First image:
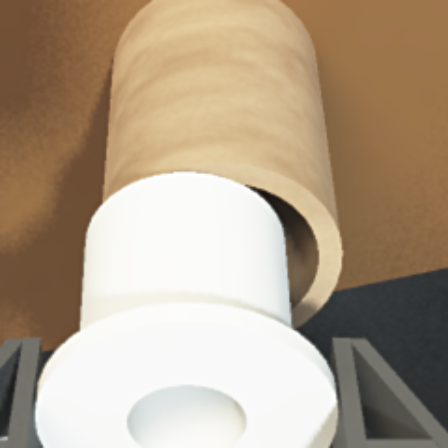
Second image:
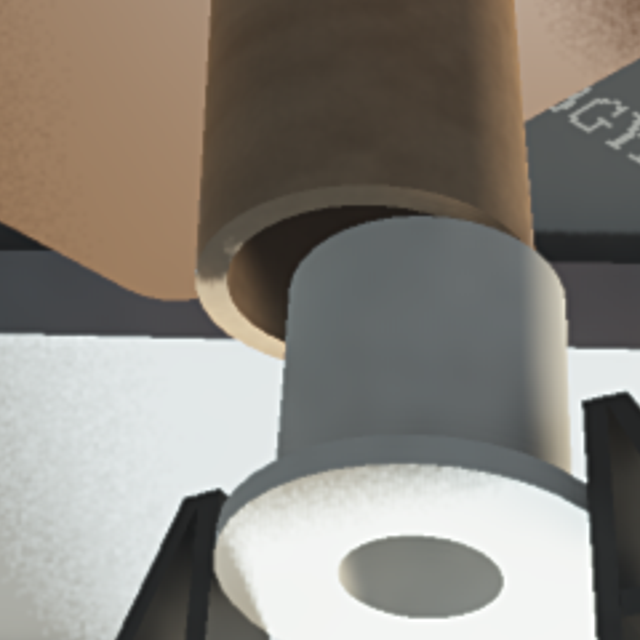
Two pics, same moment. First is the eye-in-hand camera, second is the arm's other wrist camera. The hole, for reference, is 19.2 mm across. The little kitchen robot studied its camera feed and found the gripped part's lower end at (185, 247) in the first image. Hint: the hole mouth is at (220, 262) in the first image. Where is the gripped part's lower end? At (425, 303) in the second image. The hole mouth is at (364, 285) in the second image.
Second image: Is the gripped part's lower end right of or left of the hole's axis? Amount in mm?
4.2 mm right
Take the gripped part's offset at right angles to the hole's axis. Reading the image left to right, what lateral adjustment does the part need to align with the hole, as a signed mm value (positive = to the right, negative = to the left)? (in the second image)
-4.2 mm
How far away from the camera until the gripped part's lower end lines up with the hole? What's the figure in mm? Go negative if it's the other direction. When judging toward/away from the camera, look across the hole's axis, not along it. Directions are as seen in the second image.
-0.8
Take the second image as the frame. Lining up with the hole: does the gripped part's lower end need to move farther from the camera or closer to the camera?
Closer
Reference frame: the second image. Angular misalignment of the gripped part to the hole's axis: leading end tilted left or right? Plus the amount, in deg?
2.6° right
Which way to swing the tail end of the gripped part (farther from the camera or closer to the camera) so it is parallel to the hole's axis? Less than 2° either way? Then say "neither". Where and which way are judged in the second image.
Farther
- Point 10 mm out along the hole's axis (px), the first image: (222, 332)
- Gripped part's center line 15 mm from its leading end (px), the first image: (186, 368)
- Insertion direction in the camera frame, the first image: [0.00, -0.68, 0.74]
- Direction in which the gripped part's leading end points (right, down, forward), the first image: [-0.01, -0.74, 0.67]
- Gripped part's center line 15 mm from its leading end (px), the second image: (421, 492)
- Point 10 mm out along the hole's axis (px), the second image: (365, 412)
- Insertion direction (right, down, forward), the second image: [0.06, -0.76, 0.64]
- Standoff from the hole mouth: 1.0 mm
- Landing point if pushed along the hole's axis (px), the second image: (425, 291)
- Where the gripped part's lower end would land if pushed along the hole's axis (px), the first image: (185, 240)
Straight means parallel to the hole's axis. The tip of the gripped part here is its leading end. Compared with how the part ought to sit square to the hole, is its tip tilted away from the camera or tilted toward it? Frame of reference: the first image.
Toward it
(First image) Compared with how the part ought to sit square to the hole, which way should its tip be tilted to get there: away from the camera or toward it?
Away from the camera
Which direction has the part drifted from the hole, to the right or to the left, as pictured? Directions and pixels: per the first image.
It has drifted to the left.
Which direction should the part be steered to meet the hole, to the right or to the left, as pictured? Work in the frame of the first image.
It should be steered to the right.
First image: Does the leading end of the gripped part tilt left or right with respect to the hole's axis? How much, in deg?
0.3° left
